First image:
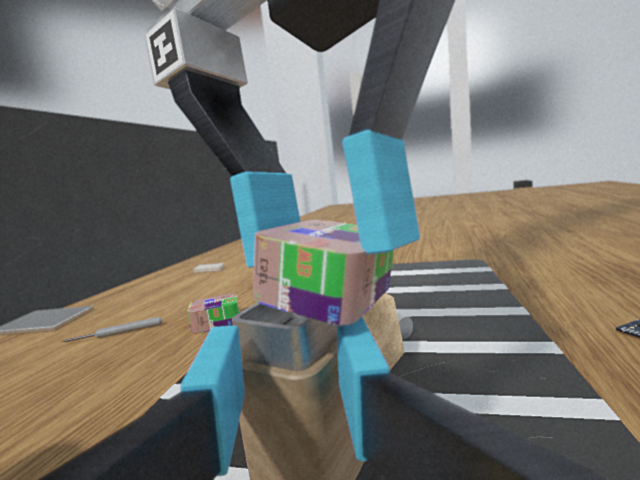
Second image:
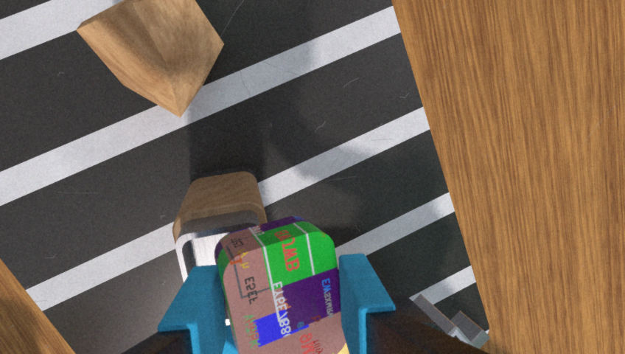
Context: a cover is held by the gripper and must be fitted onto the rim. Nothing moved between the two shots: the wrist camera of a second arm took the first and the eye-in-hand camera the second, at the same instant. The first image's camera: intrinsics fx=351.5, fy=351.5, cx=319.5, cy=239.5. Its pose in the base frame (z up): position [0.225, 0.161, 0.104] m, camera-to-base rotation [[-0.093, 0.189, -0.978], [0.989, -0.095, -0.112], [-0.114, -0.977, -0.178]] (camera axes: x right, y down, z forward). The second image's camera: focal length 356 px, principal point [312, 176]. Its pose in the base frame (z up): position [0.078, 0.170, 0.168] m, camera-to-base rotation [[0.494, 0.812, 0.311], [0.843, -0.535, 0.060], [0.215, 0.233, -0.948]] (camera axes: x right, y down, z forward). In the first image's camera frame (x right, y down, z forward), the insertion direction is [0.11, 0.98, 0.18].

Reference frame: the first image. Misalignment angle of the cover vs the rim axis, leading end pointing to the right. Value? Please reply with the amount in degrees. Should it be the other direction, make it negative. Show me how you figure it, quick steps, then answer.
Leading end at [325, 291]
10 mm back along its center line: [328, 257]
If it were straight, that would be at [321, 257]
The difference has a component of 6.7 px to the right
At about 3.61 px/mm, that's 6.7 / 3.61 = 1.9 mm
Its back end leans asin(1.9 / 10) = 11° that way, so its leading end points to the left
Answer: -11
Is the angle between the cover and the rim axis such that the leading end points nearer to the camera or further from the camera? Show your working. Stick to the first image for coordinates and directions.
If it were straight, the cover would be seen about 71° from end-on
It's seen about 69° from end-on
Its back end leans 71 - 69 = 2° nearer to the camera, so its leading end points further from the camera
Answer: further
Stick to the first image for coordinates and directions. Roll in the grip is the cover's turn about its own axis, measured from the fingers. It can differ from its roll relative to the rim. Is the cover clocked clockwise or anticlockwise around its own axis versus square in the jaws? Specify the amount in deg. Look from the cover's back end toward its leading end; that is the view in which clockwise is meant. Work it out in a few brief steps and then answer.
Across its leading end, its midline runs from [283, 280] to [374, 304]
Square in the fingers, that would run from [286, 279] to [372, 306]
So it's rolled about 7° anticlockwise
Answer: anticlockwise, 7°
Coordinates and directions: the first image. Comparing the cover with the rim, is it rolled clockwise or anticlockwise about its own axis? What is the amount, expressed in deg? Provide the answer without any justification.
anticlockwise, 1°
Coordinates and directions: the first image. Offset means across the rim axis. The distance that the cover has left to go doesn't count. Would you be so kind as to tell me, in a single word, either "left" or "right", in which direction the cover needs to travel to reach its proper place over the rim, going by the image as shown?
left
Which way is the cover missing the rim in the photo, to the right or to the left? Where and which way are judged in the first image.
It's missing it to the right.
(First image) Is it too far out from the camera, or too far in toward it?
Too far in toward the camera, 8.6 mm.
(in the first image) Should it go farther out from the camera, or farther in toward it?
Farther out from the camera, 8.6 mm.
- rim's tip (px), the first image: [293, 303]
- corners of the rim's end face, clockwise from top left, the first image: [226, 320], [289, 284], [351, 288], [298, 330]
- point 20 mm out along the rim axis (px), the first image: [284, 239]
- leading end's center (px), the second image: [272, 281]
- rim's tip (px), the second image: [226, 277]
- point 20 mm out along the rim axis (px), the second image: [225, 317]
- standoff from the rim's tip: 5.1 mm
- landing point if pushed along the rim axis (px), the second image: [270, 273]
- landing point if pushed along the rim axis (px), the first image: [327, 309]
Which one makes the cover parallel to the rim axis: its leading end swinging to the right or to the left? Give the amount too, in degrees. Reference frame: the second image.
right, 10°
